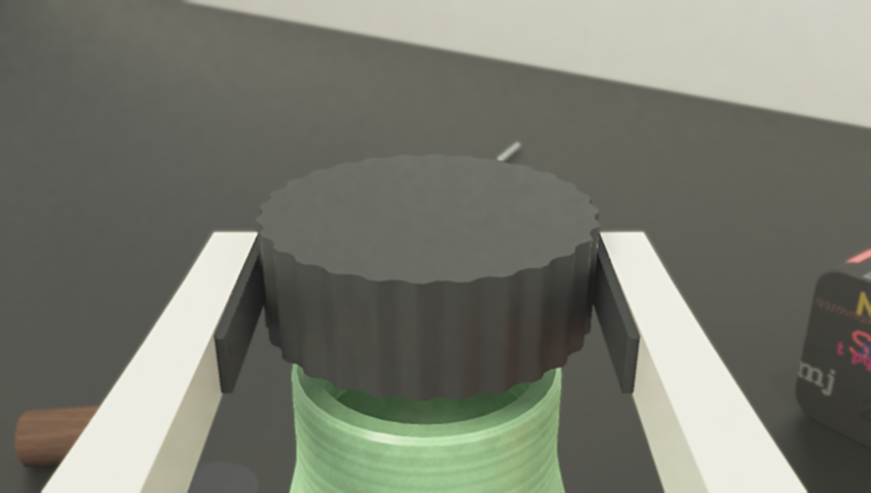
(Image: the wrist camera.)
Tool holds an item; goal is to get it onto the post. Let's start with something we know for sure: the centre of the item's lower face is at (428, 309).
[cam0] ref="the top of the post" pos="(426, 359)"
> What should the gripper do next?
It's lined up and straight, so guide it straight on.
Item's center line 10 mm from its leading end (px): (428, 251)
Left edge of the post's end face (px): (298, 360)
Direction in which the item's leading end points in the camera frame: [0.00, 0.91, 0.41]
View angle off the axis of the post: 58.5°
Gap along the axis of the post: 9 mm
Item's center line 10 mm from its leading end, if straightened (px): (428, 251)
